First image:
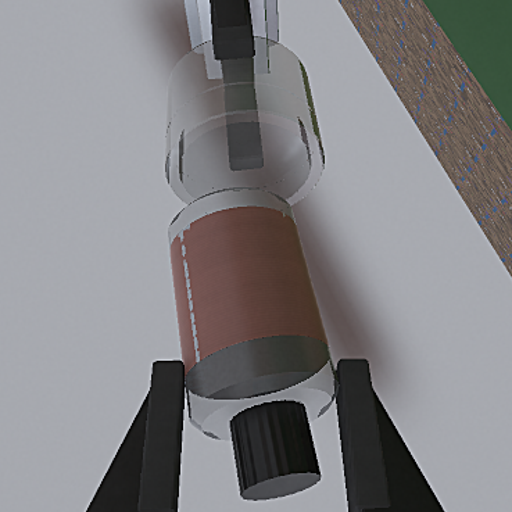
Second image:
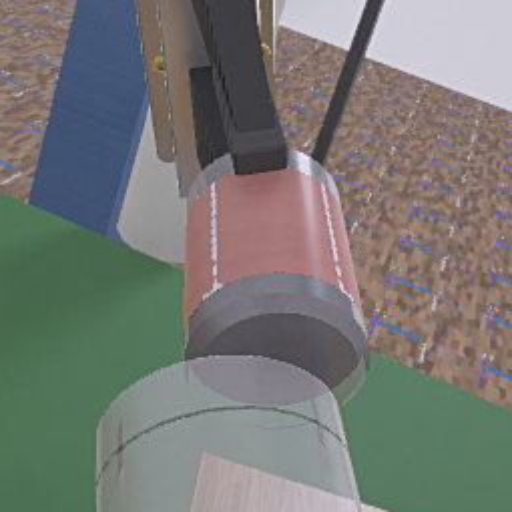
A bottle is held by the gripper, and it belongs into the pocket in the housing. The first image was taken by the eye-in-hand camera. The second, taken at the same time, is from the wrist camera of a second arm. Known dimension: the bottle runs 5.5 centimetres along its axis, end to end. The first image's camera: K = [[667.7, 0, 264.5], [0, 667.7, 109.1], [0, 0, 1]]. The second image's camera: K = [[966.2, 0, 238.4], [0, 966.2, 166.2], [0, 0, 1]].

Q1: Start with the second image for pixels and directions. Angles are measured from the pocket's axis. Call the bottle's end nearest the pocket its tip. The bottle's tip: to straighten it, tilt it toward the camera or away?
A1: Away, by 6°.

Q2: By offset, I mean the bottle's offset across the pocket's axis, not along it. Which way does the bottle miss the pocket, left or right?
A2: right

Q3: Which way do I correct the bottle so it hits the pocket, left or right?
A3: left

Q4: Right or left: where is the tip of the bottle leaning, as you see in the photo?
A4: left

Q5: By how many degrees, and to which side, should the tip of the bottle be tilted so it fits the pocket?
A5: 4° to the right

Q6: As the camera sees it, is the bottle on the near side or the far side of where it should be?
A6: the near side

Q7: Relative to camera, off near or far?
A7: Near
